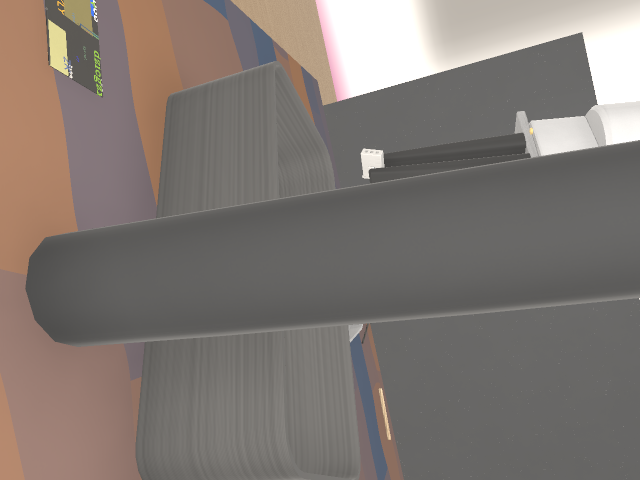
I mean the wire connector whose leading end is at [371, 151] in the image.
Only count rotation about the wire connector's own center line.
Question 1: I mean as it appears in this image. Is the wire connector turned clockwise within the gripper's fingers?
yes

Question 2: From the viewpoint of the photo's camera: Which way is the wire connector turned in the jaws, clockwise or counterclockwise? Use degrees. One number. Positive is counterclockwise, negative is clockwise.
-16

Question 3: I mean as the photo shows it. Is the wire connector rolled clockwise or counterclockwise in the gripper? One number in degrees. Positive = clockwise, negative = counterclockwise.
16
